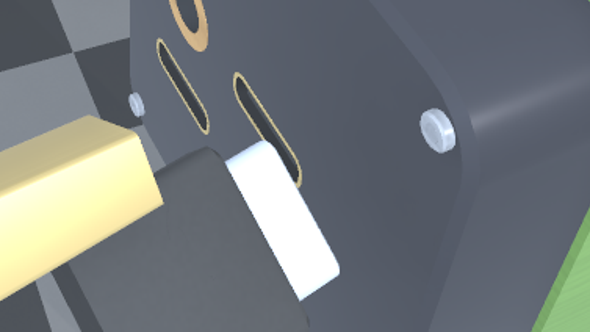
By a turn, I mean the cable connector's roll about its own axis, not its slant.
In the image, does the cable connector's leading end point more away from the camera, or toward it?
away
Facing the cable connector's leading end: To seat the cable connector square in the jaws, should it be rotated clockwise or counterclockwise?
counterclockwise
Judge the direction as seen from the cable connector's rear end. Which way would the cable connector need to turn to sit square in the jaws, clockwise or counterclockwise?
clockwise
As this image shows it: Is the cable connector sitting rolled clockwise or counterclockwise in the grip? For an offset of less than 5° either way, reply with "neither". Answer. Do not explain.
counterclockwise
